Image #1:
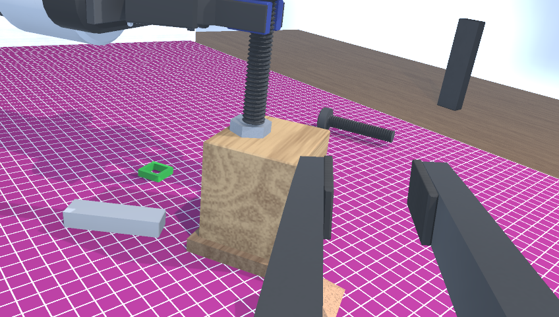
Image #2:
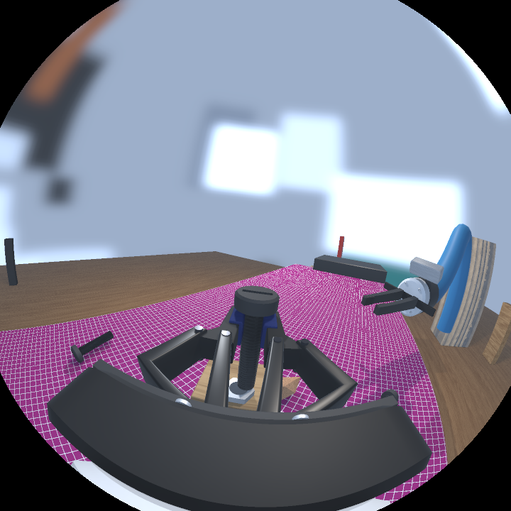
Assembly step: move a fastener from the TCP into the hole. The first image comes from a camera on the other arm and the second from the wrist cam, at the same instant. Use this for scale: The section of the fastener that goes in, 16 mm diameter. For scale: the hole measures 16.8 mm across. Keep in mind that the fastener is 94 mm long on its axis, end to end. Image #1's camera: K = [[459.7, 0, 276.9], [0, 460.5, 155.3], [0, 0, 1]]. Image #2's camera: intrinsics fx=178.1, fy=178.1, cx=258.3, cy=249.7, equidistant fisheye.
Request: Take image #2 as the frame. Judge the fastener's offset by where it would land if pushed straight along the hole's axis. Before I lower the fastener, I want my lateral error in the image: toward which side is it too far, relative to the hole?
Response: The right.

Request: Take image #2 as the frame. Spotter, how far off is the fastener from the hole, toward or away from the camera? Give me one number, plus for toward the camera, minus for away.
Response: -3.7 mm

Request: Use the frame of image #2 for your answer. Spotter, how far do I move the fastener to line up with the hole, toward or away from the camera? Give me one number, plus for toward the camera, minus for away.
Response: +3.7 mm
